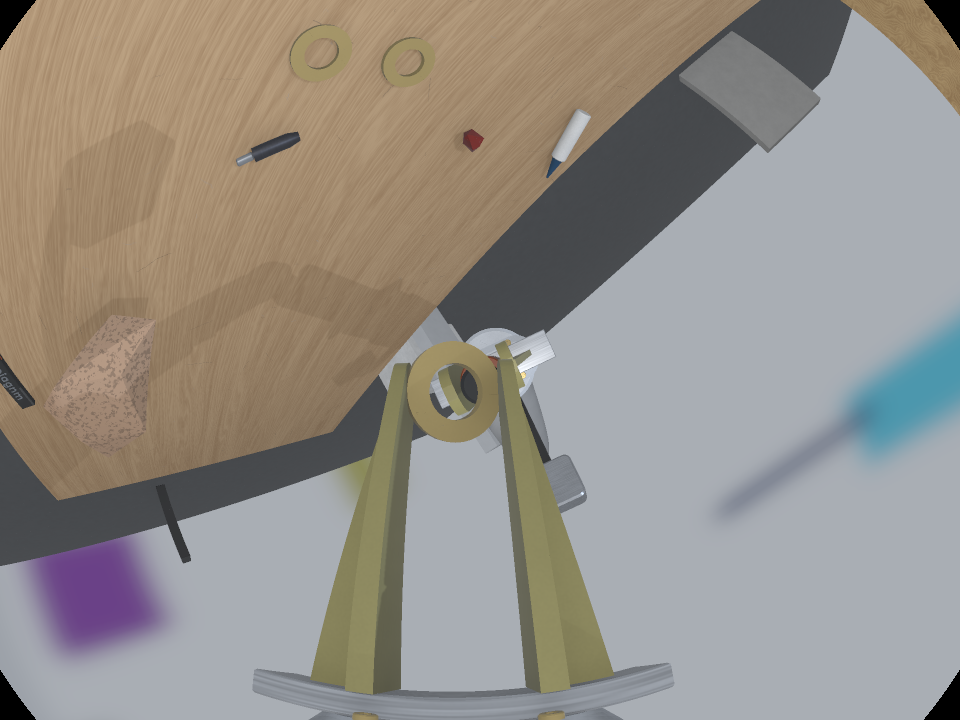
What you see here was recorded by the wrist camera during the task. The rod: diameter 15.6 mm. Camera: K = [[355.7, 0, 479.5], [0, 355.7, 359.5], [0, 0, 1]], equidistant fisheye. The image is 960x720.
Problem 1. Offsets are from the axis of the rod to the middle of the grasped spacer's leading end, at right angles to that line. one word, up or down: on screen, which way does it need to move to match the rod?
up

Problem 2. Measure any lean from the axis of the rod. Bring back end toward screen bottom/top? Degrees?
Toward screen bottom, 8°

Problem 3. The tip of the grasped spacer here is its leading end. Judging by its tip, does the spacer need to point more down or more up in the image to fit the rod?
up

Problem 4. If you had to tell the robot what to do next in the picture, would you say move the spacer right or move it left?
I'd say move it right.

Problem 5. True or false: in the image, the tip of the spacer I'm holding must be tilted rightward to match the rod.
True

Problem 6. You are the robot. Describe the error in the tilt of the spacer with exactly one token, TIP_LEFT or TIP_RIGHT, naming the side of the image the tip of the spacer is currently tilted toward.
TIP_LEFT

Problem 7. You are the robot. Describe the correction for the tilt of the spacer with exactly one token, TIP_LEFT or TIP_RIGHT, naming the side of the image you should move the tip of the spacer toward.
TIP_RIGHT
